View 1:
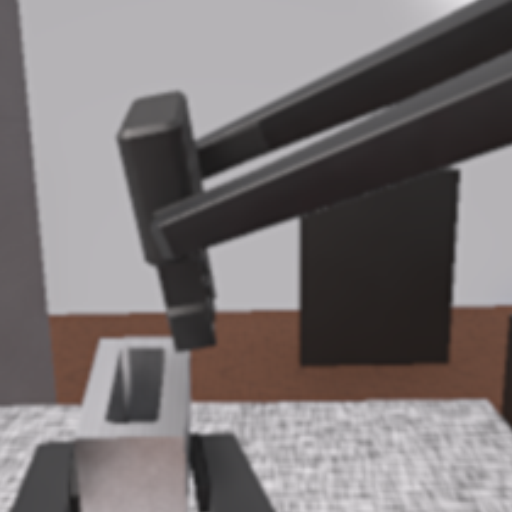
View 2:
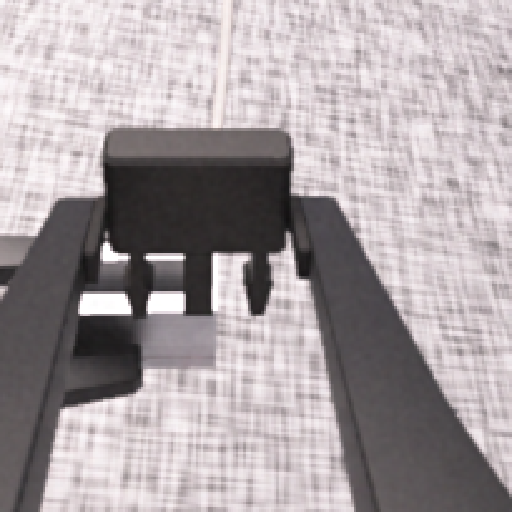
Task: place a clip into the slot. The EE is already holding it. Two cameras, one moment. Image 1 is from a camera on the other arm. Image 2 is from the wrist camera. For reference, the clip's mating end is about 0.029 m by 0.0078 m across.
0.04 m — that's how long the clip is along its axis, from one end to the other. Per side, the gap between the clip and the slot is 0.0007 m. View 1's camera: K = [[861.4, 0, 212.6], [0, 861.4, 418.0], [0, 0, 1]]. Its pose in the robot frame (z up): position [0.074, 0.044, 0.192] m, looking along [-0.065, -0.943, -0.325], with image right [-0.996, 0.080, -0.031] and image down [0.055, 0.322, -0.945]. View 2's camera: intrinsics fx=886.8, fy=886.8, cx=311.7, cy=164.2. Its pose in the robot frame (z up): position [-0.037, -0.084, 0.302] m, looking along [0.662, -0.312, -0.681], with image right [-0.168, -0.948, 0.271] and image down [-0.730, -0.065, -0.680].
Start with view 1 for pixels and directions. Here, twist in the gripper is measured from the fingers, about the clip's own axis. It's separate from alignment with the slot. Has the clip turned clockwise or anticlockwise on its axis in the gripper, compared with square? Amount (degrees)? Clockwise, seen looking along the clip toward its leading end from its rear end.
0°

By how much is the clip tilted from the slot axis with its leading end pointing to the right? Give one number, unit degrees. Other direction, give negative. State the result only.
10

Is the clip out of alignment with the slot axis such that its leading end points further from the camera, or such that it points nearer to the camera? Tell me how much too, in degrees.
nearer, 1°

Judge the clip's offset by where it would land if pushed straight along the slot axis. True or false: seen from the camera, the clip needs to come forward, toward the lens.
True

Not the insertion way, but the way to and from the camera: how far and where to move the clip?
15.0 mm closer to the camera
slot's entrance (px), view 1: (137, 382)
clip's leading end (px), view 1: (197, 321)
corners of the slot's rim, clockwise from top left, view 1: (120, 347), (166, 346), (158, 423), (103, 423)
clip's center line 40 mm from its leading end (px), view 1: (152, 110)
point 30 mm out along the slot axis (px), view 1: (128, 219)
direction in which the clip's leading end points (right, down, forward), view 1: [0.18, 0.86, 0.48]
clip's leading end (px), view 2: (198, 303)
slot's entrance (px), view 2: (124, 276)
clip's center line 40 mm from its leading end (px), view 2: (199, 143)
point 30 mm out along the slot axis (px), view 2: (114, 183)
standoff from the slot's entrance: 0.52 cm
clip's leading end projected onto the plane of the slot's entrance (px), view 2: (198, 317)
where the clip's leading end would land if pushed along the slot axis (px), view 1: (197, 345)

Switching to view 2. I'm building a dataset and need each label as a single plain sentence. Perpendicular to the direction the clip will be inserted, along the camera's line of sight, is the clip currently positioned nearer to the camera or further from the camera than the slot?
It is positioned nearer to the camera.

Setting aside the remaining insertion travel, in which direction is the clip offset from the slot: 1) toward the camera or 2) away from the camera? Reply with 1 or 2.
1
